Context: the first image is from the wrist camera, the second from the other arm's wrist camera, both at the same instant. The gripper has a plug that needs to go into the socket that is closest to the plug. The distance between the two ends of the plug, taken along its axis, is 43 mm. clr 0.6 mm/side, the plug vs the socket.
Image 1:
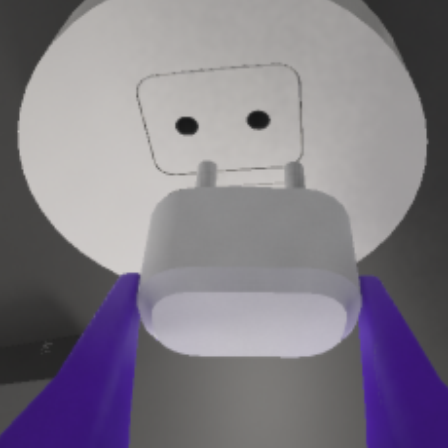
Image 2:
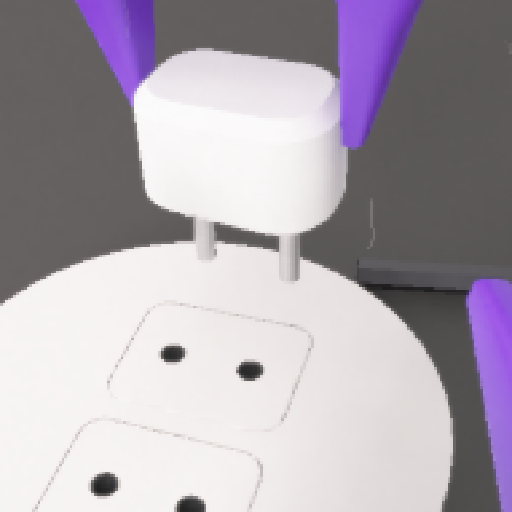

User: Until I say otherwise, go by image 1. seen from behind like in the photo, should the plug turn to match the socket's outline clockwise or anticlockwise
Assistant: anticlockwise
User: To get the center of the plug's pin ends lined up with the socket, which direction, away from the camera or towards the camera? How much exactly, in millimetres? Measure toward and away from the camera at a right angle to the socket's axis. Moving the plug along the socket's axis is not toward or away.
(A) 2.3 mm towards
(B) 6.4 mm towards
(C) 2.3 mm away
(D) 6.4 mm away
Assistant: D
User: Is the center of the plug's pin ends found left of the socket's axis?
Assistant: no
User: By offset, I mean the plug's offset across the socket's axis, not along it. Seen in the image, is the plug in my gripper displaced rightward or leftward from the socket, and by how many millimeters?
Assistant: Rightward, 7.3 mm
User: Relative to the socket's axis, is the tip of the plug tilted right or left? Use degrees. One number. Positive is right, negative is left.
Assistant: 0
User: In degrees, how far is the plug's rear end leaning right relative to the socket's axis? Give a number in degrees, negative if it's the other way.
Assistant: 0
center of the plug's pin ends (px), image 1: [250, 166]
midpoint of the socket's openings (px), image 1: [222, 123]
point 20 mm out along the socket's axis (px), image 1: [218, 169]
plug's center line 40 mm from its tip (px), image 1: [249, 313]
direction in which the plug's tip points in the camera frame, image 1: [0.00, -0.81, 0.59]
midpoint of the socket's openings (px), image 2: [210, 361]
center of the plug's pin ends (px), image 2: [247, 267]
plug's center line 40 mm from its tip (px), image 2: [239, 97]
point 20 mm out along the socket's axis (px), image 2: [204, 298]
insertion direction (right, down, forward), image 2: [0.10, 0.70, 0.70]
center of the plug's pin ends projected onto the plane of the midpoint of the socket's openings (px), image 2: [251, 353]
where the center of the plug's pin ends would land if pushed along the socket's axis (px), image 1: [251, 104]
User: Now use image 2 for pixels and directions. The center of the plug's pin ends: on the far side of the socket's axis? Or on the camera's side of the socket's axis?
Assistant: far side
